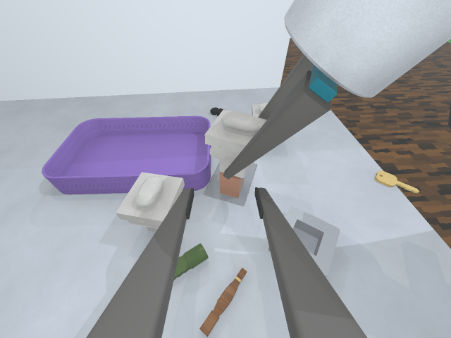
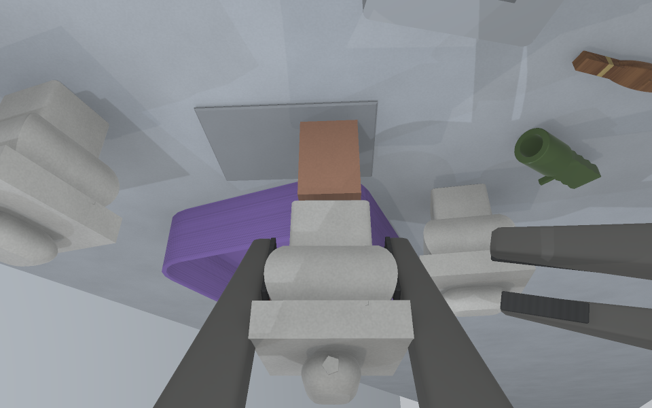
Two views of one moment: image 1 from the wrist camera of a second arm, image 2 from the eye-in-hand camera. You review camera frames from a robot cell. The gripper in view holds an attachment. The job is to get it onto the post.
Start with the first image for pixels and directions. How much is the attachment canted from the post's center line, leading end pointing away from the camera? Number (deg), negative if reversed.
1

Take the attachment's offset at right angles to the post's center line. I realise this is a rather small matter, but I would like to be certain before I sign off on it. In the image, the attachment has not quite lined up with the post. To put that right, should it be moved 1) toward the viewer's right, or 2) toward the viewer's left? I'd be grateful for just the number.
2

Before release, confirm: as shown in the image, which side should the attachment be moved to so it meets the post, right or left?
Left

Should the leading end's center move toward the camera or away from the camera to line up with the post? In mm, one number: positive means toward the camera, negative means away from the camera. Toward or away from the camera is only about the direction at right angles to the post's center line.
-1

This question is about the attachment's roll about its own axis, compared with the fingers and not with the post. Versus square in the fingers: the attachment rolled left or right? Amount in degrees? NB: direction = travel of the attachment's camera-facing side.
0°

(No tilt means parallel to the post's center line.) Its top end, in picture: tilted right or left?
right

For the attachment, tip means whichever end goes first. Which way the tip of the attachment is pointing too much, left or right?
It points too much to the left.
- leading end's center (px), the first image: (235, 166)
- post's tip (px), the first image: (232, 169)
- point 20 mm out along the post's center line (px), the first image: (233, 156)
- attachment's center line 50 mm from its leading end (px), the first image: (239, 129)
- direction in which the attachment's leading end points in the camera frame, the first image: [-0.03, 0.67, 0.75]
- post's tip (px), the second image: (330, 209)
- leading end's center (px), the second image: (330, 219)
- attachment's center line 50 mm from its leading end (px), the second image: (331, 351)
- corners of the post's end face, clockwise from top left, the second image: (297, 194), (361, 192), (360, 222), (303, 224)
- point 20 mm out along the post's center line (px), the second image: (330, 255)
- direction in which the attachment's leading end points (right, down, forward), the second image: [0.00, -0.84, 0.54]
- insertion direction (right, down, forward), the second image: [0.00, -0.86, 0.50]
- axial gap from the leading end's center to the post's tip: 6 mm
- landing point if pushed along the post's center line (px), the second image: (330, 206)
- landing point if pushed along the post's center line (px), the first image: (234, 169)

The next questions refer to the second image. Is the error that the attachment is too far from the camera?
No

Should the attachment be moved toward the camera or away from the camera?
away from the camera
